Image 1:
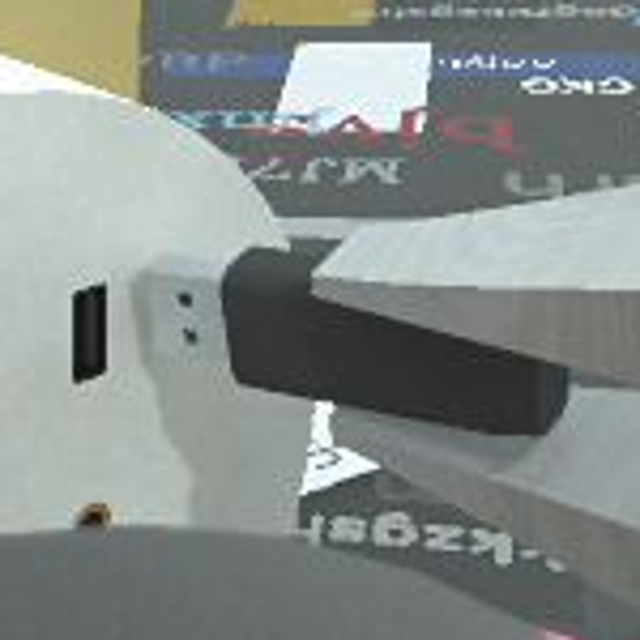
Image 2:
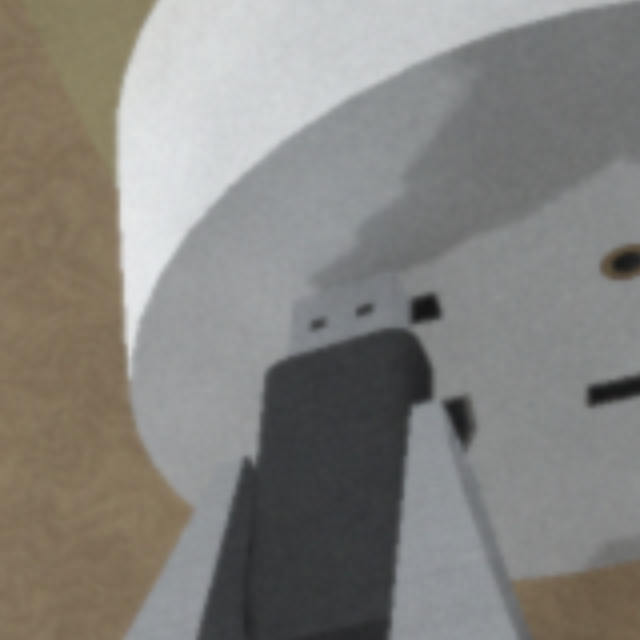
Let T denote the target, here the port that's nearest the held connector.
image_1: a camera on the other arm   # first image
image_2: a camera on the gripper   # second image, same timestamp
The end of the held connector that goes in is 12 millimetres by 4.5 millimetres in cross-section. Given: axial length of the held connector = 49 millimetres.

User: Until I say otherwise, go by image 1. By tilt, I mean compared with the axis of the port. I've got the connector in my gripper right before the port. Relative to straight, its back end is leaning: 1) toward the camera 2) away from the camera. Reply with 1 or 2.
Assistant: 2
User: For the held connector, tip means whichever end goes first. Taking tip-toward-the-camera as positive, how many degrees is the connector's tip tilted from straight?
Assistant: 9.9 degrees
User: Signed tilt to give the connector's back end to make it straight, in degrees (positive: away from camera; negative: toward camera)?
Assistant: -9.9°
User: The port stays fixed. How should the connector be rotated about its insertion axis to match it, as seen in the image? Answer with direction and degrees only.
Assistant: clockwise 9.6 degrees
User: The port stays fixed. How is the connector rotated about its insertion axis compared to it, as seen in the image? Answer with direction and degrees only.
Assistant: counterclockwise 9.6 degrees
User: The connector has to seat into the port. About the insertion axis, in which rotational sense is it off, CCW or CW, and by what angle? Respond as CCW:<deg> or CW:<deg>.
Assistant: CCW:9.6
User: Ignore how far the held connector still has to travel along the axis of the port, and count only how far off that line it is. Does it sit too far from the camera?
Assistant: Yes.
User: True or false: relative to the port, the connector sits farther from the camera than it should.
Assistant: True
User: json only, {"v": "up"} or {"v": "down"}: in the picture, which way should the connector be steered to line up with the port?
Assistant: {"v": "down"}
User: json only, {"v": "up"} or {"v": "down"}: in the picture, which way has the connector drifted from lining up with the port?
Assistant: {"v": "up"}
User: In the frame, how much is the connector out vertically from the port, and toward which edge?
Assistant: 7.3 mm, toward the top edge
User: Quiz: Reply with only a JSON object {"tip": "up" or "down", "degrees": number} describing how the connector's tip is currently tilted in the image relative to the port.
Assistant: {"tip": "down", "degrees": 14.3}
